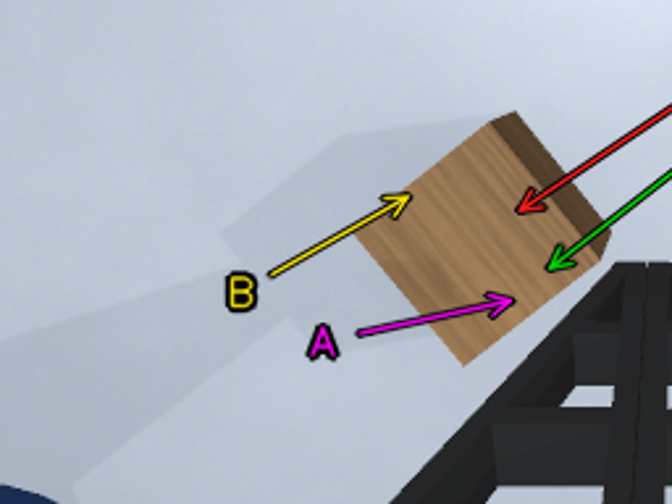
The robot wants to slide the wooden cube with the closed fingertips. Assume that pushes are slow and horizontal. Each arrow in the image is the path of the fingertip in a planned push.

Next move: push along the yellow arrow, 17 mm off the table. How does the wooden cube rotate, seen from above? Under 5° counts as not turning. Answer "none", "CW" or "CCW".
CW

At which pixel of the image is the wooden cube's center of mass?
(491, 231)

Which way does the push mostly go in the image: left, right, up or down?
right

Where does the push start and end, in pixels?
From (271, 274) to (407, 197)
